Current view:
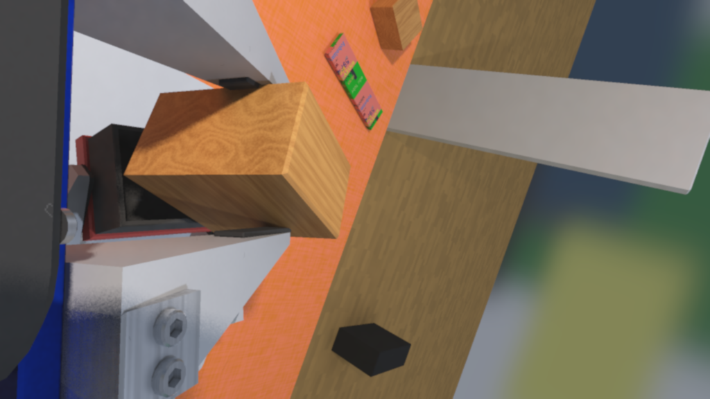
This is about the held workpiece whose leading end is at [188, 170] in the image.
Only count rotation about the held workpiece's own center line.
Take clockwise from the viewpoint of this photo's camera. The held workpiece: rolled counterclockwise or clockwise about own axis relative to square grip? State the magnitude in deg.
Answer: clockwise, 24.5°
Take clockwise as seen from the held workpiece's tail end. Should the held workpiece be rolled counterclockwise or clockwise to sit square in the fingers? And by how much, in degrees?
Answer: counterclockwise, 24.5°
